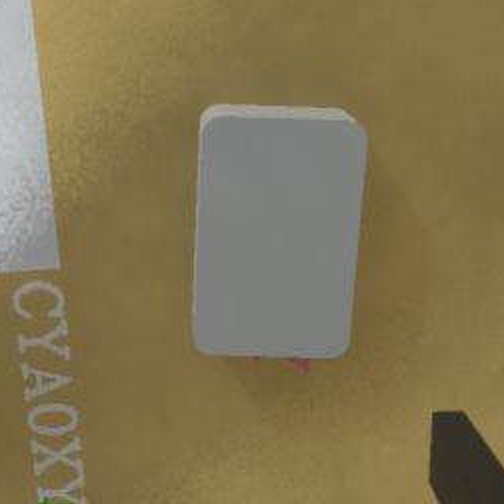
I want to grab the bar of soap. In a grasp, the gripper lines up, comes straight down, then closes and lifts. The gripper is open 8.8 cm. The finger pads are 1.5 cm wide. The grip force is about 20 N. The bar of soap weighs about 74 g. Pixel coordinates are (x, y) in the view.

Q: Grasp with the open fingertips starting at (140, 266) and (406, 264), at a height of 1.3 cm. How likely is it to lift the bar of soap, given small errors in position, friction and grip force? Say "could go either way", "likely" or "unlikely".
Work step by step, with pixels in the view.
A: Way in: clear.
The fingers overlap it by 1.0 cm from their tips.
Width at the pads: 5.1 cm
Once gripped, the pads press on it head-on.
Weight: about 74 g
Center of mass: (274, 231), 1.1 cm horizontally from the middle of where it's gripped
The pads can hold that.
Answer: likely
